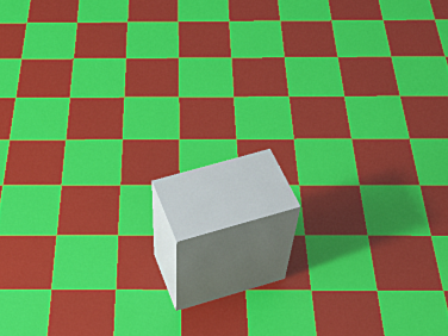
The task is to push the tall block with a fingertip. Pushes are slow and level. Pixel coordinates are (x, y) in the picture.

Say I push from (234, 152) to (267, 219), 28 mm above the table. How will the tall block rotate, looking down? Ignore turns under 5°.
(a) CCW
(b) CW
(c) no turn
b
